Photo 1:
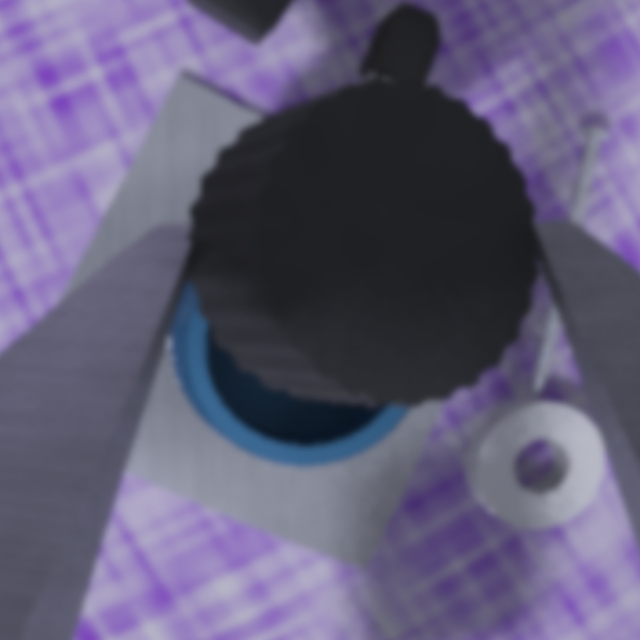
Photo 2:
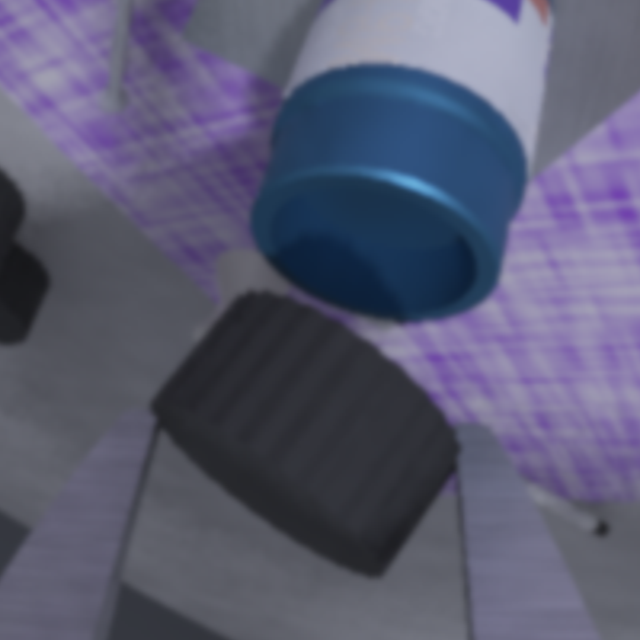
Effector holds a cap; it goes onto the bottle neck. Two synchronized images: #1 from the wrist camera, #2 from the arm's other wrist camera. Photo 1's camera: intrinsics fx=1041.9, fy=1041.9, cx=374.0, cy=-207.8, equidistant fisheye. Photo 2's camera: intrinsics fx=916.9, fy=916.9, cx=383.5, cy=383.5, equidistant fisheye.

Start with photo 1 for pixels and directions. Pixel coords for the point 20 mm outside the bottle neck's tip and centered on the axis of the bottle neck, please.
[325, 359]
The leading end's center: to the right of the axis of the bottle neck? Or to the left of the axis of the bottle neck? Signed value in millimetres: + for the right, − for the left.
1
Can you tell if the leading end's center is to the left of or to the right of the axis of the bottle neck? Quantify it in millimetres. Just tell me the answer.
right, 1 mm
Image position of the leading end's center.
[326, 251]
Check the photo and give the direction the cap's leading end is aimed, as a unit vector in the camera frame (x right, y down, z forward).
[-0.54, 0.42, 0.73]
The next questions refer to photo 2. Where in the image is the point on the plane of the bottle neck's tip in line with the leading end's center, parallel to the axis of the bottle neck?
[365, 308]
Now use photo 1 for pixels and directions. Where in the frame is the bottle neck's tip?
[307, 349]
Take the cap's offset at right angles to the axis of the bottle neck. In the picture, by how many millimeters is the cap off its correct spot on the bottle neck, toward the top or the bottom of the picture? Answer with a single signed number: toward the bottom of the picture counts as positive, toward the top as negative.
-17 mm
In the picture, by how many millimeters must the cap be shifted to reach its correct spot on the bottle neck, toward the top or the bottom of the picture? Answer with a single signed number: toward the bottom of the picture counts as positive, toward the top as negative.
+17 mm
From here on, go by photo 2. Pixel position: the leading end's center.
[344, 385]
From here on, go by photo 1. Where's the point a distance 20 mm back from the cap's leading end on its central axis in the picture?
[397, 242]
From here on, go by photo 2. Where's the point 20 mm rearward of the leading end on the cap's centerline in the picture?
[275, 477]
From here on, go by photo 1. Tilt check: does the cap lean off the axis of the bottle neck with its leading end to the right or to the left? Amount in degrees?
left, 21°
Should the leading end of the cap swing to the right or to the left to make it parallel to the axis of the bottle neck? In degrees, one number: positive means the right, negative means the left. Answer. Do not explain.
21
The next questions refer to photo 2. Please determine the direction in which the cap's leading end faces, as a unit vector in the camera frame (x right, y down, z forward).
[0.56, -0.76, 0.34]
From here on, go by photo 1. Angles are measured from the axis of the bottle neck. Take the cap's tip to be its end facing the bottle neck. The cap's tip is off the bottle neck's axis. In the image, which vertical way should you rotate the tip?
Up
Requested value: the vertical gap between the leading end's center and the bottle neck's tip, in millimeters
16 mm
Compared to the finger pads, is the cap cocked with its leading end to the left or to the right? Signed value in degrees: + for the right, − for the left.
-32
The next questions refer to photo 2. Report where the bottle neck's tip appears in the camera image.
[372, 255]
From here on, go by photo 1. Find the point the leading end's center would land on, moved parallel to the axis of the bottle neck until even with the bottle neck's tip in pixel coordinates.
[311, 253]
